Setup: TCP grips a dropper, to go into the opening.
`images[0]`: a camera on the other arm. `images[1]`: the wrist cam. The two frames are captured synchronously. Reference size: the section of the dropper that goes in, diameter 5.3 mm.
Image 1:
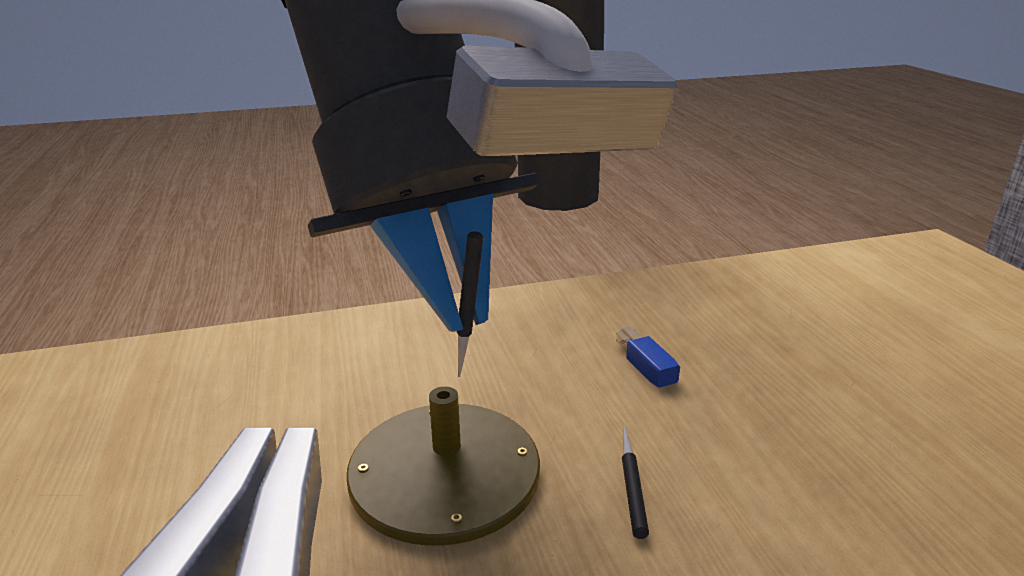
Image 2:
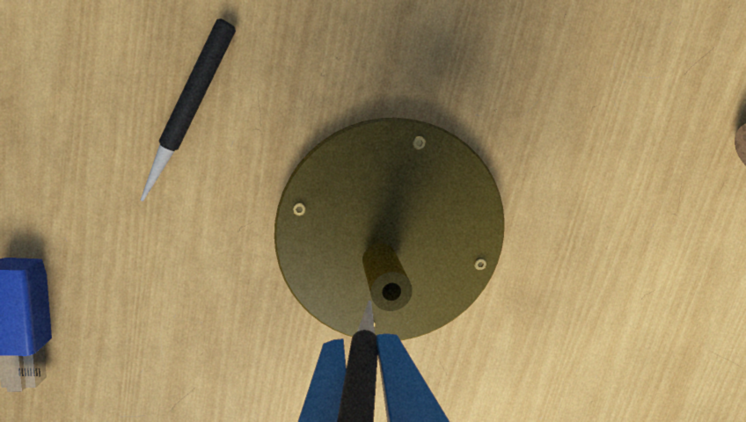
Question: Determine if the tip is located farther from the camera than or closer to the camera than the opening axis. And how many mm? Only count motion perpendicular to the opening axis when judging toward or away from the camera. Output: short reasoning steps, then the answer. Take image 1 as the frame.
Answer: Image 1: tip at (459, 376), opening at (443, 395)
Image 2: tip at (369, 302), opening at (391, 291)
Let g be the gap along the axis, d the offset away from image 1's camera, and s the offset to the right in image 1
s ≈ 7.6 mm
In image 1 it looks 7.8 mm out along the axis: 0.8 g + 0.59 d - 0.01 s = 7.8
In image 2 it looks -7.2 mm across the axis (right is positive): -0.65 d - 0.76 s = -7.2
Solving: g = 8.2 mm, d = 2.2 mm
Answer: 2.2 mm farther

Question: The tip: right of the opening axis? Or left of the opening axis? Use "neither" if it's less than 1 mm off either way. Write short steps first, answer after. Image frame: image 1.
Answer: Tip at (459, 376), opening at (443, 395)
Gap along the axis ≈ 8.1 mm
Pushed straight in, it lands at (459, 390)
Its miss has a component of 16.6 px right
Scale that way ≈ 2.19 px/mm
Offset = 16.6 / 2.19 = 7.6 mm
Answer: Right

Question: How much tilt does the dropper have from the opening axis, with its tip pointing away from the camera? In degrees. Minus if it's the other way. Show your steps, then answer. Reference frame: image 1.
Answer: If it were straight, the dropper would be seen about 55° from end-on
It's seen about 59° from end-on
Its rear end leans 59 - 55 = 4° farther from the camera, so its tip points closer to the camera
Answer: -4
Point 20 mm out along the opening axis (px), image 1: (441, 358)
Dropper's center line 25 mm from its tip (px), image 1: (464, 327)
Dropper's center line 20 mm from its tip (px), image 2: (365, 336)
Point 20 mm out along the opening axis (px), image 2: (402, 321)
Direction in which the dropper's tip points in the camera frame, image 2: [0.05, -0.24, 0.97]
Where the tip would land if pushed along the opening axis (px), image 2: (367, 291)
